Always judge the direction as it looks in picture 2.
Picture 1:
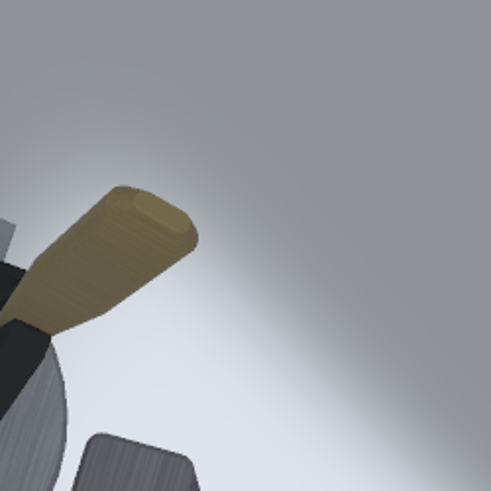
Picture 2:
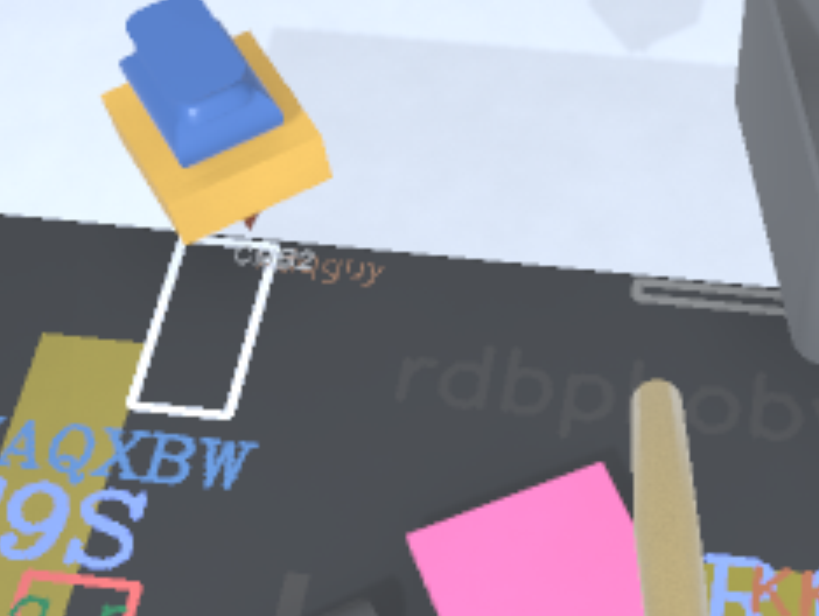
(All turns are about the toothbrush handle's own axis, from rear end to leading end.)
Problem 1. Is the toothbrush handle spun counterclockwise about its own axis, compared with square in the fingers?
Yes

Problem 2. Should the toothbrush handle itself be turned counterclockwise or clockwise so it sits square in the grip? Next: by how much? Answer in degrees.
Clockwise, 8.0°
